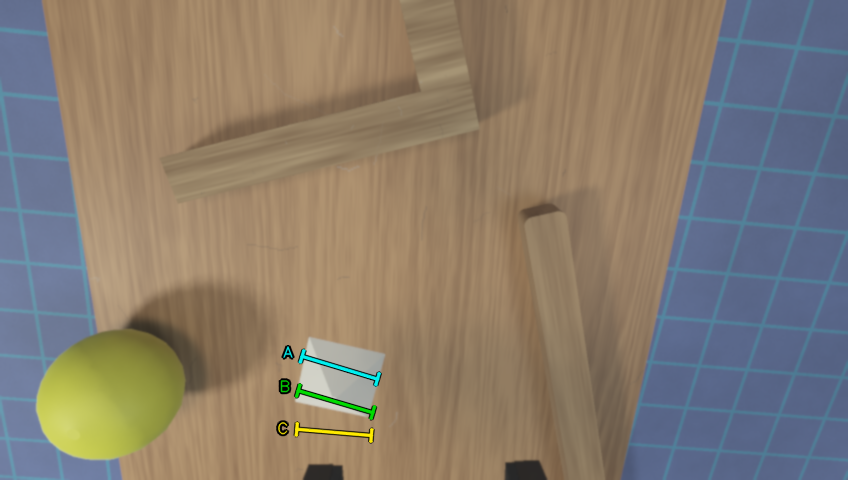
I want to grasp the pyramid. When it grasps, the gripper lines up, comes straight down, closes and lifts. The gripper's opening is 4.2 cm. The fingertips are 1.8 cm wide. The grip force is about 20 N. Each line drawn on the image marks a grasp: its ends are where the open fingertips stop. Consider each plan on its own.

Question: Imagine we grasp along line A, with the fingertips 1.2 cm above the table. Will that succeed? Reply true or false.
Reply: false

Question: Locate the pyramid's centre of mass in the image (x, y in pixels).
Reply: (338, 383)

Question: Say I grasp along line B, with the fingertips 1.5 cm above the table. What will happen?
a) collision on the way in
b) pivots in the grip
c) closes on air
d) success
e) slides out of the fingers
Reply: e
